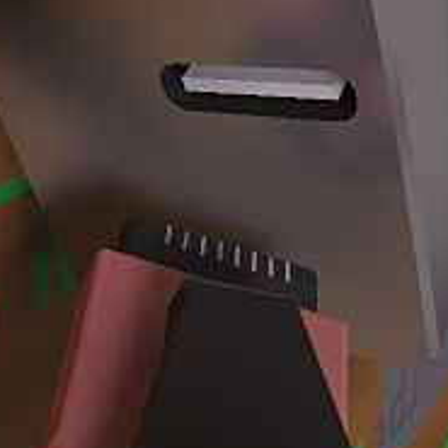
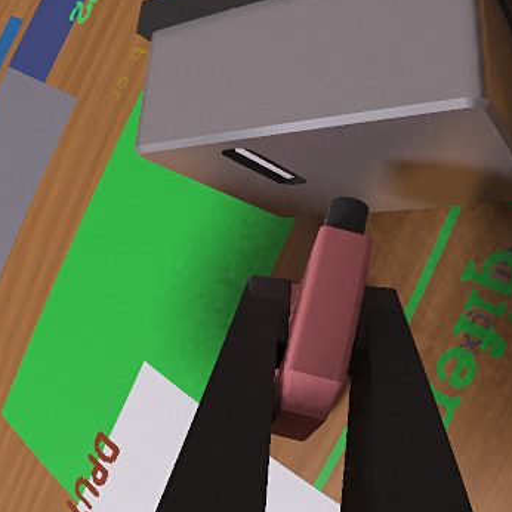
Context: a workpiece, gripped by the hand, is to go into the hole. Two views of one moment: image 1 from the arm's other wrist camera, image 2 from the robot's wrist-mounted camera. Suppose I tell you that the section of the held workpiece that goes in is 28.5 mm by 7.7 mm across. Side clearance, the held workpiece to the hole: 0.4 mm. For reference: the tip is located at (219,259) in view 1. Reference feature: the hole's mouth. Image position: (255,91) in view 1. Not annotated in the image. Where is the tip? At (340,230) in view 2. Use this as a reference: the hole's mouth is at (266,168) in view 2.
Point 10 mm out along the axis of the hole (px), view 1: (226,139)
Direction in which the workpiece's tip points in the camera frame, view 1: [0.17, -0.60, 0.79]
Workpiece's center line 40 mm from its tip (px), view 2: (298,409)
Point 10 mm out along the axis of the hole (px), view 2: (263,210)
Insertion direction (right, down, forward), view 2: [0.08, -0.95, 0.31]
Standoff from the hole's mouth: 14.9 mm
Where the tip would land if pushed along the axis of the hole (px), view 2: (342,164)
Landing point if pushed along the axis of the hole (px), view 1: (260,188)

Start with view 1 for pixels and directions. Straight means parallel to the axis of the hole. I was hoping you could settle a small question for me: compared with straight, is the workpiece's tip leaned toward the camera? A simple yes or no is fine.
No

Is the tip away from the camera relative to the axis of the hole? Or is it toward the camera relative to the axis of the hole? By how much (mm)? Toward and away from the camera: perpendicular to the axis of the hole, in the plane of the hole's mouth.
Away, 16.6 mm

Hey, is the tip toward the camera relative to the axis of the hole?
No

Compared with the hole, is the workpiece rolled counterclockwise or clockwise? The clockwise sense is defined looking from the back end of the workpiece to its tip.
Clockwise

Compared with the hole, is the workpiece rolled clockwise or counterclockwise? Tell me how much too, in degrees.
Clockwise, 34°

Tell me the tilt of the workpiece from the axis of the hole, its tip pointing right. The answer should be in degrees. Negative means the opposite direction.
-17

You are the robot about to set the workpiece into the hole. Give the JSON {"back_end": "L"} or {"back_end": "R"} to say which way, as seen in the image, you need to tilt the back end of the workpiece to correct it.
{"back_end": "L"}

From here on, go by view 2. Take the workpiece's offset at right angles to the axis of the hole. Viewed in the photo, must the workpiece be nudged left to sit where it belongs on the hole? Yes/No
Yes

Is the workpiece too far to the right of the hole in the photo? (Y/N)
Y
